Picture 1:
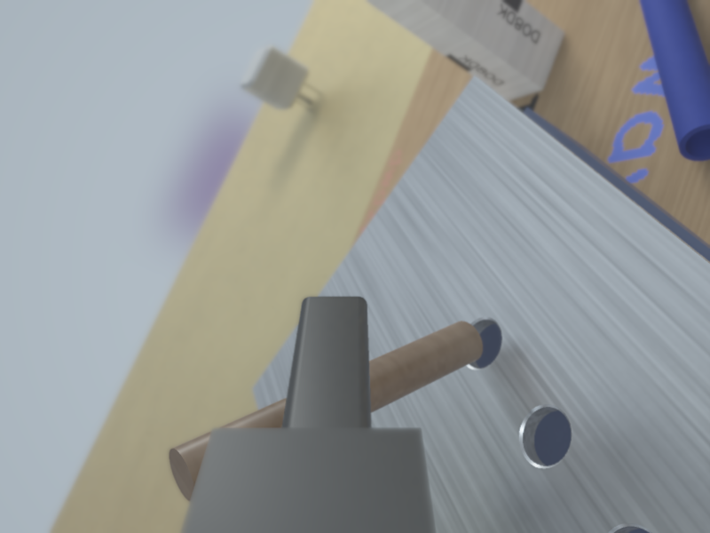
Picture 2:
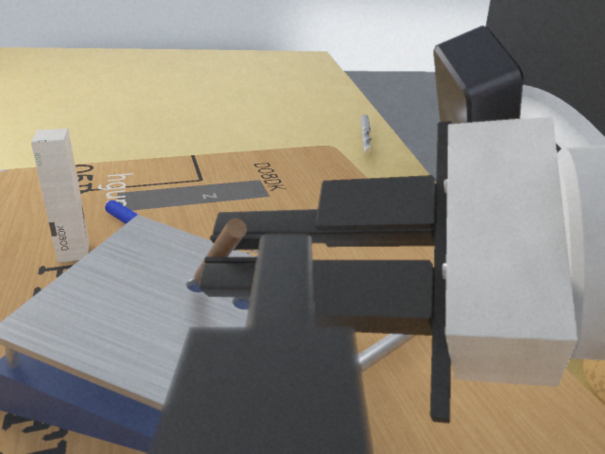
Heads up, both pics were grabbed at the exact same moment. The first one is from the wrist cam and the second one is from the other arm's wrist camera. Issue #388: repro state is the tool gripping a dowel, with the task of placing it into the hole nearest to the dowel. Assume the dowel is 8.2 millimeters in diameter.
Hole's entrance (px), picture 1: [480, 343]
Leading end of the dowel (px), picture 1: [466, 341]
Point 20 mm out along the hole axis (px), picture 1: [407, 316]
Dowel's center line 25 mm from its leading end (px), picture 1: [367, 387]
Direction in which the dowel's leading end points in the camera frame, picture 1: [0.77, -0.26, 0.58]
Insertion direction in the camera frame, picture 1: [0.78, 0.31, 0.55]
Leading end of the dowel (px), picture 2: [202, 277]
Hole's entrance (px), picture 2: [197, 285]
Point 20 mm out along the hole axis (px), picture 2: [201, 252]
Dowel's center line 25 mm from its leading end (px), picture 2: [214, 259]
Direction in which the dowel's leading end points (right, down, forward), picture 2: [-0.38, 0.40, 0.83]
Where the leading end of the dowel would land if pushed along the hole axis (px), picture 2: [201, 286]
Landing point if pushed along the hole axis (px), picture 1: [486, 348]
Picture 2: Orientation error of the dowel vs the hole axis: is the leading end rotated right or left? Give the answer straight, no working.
Left
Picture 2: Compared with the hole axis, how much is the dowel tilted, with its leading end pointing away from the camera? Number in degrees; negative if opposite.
32
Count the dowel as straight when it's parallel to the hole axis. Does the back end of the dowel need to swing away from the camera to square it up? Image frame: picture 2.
Yes
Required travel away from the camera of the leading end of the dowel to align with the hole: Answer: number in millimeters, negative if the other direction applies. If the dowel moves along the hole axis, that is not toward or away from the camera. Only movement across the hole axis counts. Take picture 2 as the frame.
0.4
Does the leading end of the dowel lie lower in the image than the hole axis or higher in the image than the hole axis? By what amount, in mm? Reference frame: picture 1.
0.6 mm lower
